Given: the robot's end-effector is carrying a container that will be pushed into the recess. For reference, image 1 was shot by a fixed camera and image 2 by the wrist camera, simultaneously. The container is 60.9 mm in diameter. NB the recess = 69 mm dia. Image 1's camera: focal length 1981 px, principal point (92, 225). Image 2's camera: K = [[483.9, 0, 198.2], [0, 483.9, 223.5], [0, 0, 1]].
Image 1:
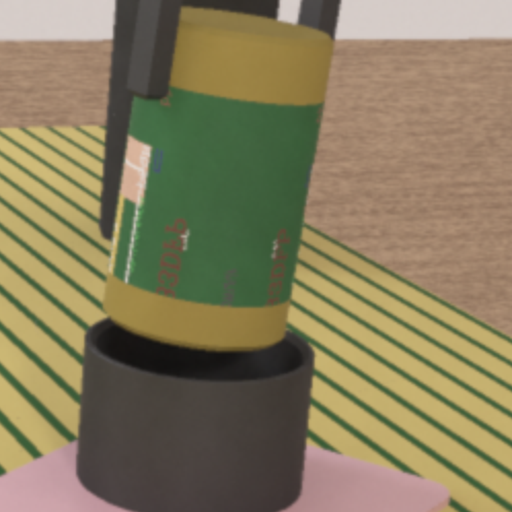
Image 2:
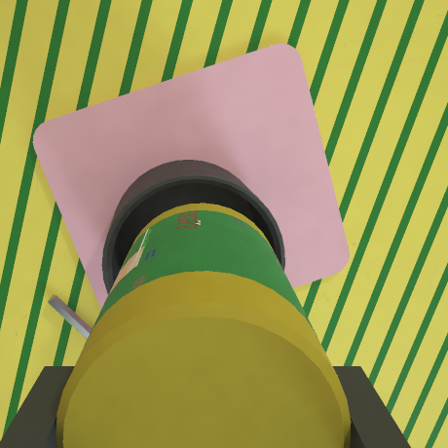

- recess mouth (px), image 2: (195, 265)
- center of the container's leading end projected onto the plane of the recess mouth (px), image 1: (191, 342)
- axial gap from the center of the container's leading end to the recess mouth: 6.2 mm
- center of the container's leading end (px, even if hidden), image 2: (201, 275)
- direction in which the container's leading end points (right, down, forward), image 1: [-0.14, 0.97, 0.21]
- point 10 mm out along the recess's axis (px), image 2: (197, 274)
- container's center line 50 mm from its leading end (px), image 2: (201, 332)
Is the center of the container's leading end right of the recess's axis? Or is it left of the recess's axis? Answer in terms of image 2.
right
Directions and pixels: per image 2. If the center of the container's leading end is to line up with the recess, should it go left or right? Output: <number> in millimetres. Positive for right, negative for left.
-1.4
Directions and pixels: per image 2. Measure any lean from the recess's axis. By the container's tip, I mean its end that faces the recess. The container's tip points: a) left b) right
b
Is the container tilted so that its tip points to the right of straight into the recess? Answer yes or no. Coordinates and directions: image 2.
yes
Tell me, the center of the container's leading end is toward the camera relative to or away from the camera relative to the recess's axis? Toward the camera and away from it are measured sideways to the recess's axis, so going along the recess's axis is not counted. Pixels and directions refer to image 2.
away
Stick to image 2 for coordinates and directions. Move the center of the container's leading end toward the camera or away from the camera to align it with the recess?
toward
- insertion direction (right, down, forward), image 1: [-0.07, 0.96, 0.26]
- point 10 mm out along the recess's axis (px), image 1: (202, 314)
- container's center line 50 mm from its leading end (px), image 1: (216, 177)
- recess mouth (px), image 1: (199, 343)
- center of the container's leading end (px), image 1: (192, 324)
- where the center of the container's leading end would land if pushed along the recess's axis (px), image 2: (199, 270)
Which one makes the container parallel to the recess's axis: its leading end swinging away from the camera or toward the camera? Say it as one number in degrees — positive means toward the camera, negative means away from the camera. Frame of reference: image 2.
2
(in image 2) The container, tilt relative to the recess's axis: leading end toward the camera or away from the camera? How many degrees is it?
away, 2 degrees
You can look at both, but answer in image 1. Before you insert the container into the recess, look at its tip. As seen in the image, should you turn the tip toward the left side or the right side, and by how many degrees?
The right side, 4 degrees
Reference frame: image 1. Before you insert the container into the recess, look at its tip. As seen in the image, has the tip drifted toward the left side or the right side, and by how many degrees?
The left side, 4 degrees
